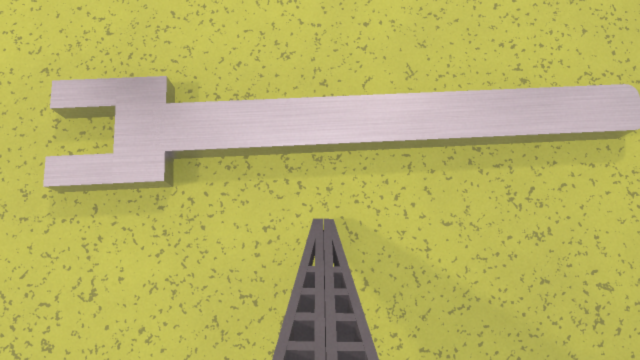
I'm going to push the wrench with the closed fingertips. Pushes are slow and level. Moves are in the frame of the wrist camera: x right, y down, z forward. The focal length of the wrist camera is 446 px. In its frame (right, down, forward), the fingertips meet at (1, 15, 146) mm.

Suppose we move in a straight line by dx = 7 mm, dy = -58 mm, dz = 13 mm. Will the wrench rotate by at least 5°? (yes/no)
yes

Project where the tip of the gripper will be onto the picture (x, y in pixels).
(343, 59)

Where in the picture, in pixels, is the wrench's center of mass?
(322, 125)

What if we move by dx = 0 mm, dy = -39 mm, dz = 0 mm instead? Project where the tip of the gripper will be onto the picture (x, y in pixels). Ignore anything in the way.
(323, 105)

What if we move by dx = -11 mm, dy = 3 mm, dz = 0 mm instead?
(289, 234)
